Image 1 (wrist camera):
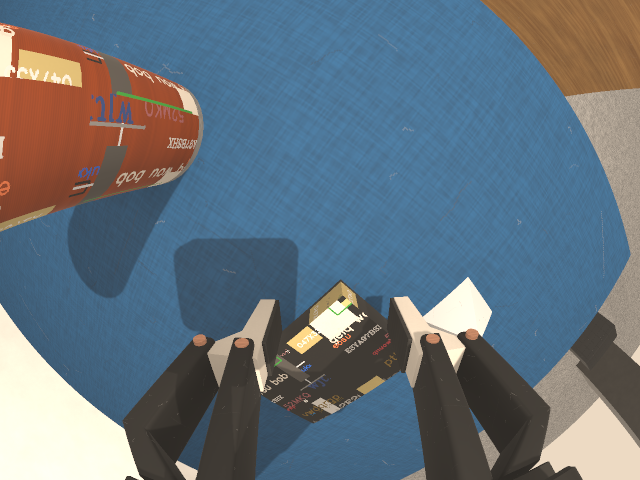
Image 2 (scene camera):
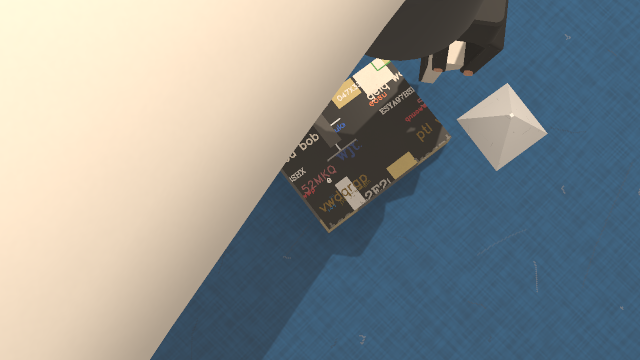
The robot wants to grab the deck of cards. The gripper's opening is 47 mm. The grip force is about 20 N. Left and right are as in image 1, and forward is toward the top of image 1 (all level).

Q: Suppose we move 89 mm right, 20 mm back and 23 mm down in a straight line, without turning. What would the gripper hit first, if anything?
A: The deck of cards
